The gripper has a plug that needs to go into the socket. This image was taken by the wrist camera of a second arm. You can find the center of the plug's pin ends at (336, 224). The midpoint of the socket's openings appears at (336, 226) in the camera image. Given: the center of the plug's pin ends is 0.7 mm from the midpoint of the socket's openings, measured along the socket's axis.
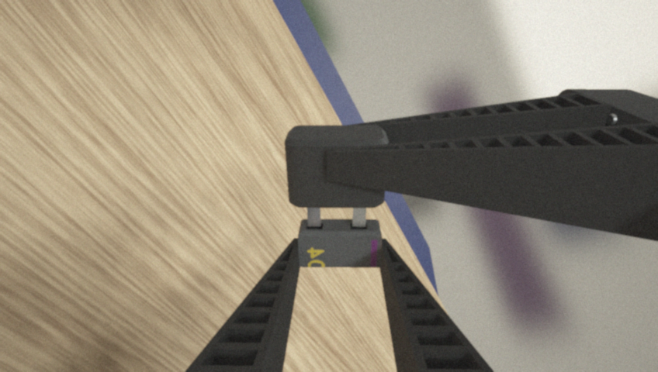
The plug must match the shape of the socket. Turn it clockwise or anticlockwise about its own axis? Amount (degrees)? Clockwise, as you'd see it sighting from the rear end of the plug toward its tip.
0°

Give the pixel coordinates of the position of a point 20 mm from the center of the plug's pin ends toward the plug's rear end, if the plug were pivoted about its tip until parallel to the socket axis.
(336, 188)

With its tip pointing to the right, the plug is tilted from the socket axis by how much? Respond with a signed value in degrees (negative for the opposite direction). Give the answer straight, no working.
0

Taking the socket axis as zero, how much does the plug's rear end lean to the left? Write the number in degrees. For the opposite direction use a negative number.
0

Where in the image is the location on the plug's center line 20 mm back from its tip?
(336, 189)

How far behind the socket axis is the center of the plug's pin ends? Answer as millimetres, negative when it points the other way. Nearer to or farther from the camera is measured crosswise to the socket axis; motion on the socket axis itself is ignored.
0

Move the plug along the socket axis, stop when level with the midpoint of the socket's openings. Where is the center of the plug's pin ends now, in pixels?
(336, 226)

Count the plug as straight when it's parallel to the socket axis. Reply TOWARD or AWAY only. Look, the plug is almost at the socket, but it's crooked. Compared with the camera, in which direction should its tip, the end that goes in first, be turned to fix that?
TOWARD

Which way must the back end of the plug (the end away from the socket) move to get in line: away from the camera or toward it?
Away from the camera

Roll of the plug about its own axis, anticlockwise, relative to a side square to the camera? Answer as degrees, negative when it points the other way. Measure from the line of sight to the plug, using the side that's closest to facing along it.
-1

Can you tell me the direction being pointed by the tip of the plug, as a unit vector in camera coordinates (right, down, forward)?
[0.01, 0.89, 0.46]
